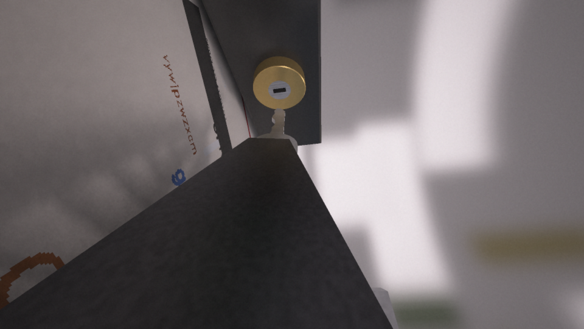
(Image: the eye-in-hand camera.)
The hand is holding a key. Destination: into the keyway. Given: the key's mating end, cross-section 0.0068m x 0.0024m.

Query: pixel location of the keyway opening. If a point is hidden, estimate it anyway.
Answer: (279, 90)

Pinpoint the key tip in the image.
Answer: (278, 110)

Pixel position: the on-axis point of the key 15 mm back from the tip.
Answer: (277, 125)

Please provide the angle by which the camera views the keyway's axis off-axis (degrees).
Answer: 39

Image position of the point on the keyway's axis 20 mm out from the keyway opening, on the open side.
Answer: (280, 116)

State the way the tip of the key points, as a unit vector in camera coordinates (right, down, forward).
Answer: [0.01, -0.68, 0.73]

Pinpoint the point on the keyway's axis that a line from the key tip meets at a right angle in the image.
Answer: (279, 105)

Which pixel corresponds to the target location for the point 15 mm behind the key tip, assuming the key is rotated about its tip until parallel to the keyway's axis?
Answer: (279, 131)

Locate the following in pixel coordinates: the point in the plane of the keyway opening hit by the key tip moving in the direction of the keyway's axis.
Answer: (278, 95)

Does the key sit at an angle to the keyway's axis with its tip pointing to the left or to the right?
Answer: Right

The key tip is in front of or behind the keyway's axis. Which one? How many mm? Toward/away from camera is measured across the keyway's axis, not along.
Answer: 3.6 mm behind

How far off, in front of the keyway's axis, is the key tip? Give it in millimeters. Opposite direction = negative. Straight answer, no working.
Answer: -3.6

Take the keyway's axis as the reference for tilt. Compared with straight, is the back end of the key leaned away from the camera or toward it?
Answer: Toward the camera

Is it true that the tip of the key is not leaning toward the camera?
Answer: Yes

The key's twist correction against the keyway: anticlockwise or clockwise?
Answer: The twist correction is anticlockwise.

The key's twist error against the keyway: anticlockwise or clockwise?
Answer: The twist error is clockwise.

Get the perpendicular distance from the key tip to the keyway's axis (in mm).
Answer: 3.6
